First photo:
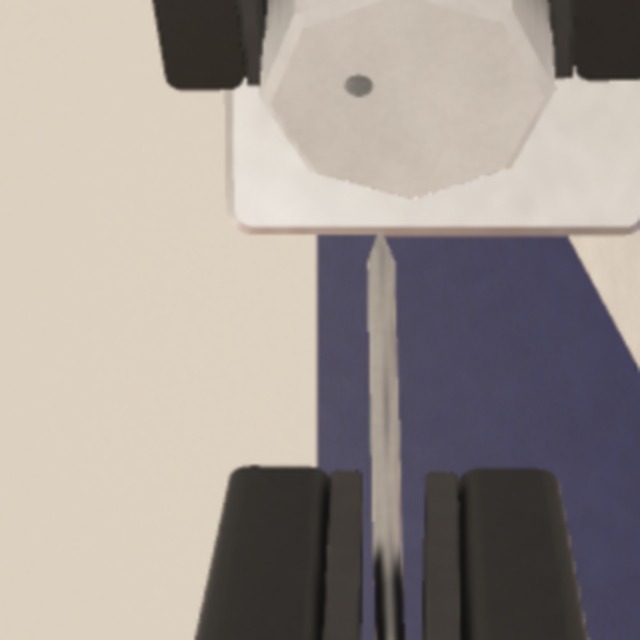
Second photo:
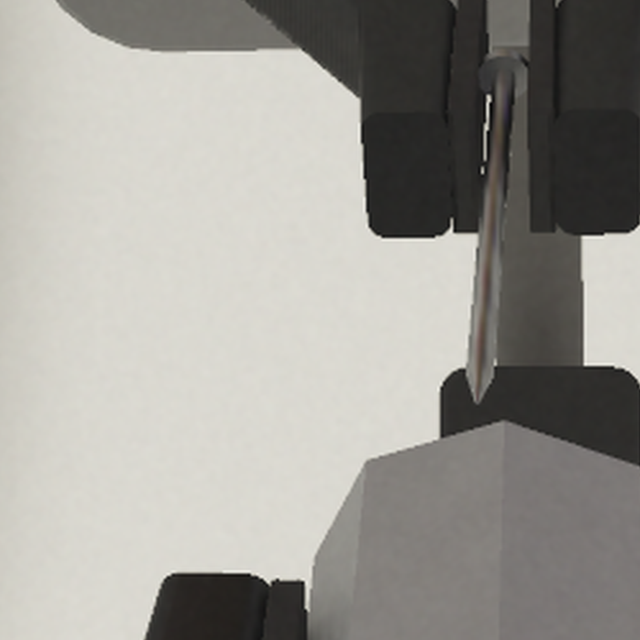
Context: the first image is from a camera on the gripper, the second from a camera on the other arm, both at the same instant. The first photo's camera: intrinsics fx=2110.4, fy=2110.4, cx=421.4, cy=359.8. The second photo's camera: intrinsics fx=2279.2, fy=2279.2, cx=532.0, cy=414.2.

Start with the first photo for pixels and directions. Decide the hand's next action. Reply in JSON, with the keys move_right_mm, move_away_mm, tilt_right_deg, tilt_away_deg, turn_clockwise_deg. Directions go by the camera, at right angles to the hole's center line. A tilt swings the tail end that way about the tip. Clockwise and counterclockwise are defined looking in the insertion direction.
{"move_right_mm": -2.0, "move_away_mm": -1.4, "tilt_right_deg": -2, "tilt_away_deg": -3, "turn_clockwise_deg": 0}
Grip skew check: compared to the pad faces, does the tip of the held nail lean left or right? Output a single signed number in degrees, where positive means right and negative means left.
-2
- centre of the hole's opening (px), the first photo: (358, 85)
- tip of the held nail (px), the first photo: (380, 232)
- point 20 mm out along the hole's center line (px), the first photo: (353, 260)
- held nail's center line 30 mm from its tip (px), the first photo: (388, 555)
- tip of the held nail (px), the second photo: (477, 402)
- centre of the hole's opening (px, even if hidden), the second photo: (442, 569)
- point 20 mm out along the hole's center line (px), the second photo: (452, 378)
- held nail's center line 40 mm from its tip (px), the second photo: (503, 77)
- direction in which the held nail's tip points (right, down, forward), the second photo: [-0.04, 0.69, -0.72]
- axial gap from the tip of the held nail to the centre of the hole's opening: 15.6 mm
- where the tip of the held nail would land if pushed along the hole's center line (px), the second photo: (471, 554)
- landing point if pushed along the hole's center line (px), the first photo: (383, 99)
